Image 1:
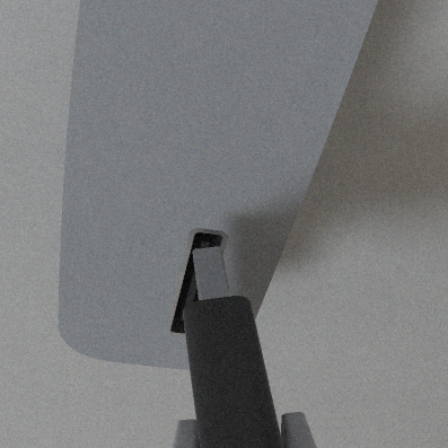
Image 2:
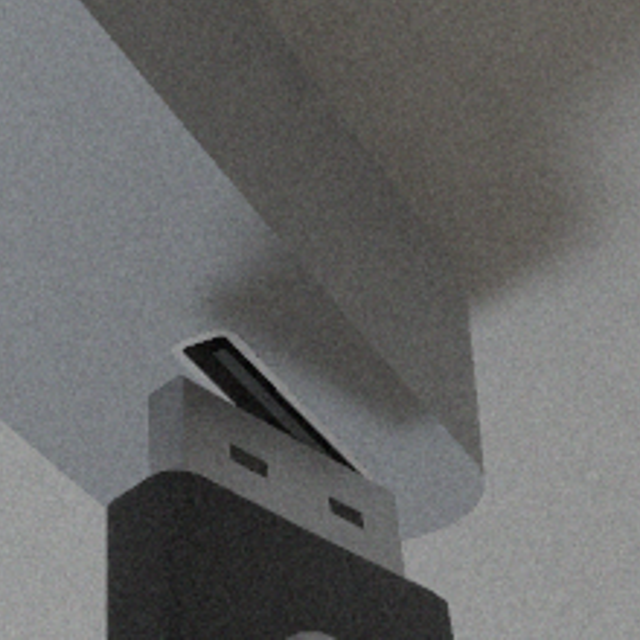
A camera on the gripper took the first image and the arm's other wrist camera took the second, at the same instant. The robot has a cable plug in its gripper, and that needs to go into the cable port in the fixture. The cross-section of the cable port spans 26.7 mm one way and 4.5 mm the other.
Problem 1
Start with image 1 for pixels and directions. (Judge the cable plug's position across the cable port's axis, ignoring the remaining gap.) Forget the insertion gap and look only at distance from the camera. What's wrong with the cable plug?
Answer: Too close to the camera.

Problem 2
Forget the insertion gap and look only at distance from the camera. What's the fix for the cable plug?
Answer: Move it away from the camera.

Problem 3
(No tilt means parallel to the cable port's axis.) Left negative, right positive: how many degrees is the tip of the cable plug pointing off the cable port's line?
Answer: -5°

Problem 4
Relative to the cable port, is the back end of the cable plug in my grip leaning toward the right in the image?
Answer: Yes

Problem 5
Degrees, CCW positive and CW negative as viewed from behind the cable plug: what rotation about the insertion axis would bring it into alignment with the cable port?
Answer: -15°
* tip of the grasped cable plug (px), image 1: (212, 303)
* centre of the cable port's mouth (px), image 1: (194, 288)
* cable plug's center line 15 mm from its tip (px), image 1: (225, 382)
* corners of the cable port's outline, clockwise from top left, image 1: (195, 231), (223, 235), (193, 334), (169, 331)
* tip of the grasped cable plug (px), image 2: (276, 447)
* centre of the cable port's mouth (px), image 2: (278, 418)
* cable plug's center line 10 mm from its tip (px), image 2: (284, 541)
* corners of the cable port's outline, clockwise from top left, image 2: (179, 348), (223, 333), (367, 479), (326, 492)
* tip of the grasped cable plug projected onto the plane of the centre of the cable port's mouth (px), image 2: (276, 389)
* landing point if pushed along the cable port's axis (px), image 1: (211, 273)

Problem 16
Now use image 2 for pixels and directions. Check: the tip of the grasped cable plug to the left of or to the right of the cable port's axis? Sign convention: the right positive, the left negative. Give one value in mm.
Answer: 0
